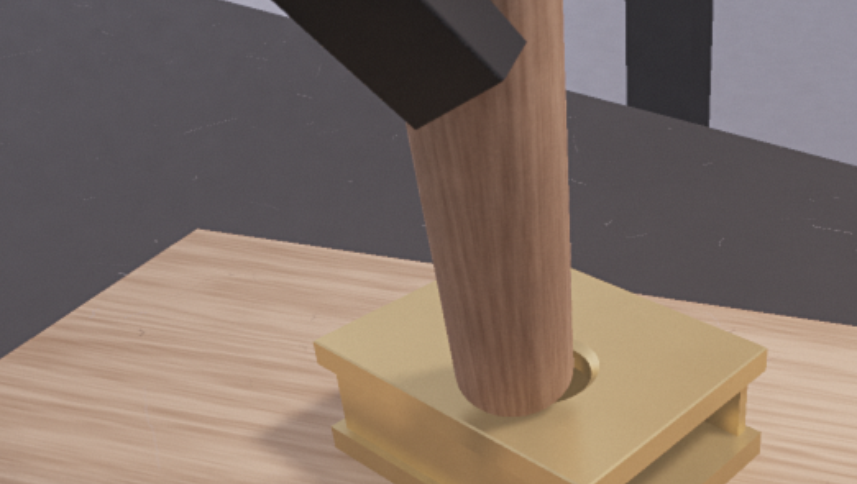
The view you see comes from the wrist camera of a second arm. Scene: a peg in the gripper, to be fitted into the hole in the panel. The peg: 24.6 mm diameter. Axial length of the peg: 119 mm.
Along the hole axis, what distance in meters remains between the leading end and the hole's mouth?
0.0062 m
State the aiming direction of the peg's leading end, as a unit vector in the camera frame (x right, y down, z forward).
[-0.07, 0.59, 0.81]
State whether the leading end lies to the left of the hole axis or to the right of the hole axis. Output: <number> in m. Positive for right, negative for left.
-0.0042
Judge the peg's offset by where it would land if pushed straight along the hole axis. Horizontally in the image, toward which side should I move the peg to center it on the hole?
The right.
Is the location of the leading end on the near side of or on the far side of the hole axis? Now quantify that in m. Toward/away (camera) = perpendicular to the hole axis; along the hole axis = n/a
0.0085 m to the near side
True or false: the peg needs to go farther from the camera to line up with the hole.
True
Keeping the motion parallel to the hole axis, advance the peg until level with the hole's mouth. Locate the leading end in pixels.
(516, 391)
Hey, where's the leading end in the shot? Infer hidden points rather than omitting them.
(514, 367)
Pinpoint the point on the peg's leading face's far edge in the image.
(511, 321)
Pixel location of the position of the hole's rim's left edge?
(477, 372)
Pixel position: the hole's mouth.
(534, 367)
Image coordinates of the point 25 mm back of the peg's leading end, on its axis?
(506, 291)
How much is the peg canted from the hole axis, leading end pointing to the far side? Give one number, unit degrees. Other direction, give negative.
21
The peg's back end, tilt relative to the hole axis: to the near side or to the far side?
near side
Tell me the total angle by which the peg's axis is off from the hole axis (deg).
21
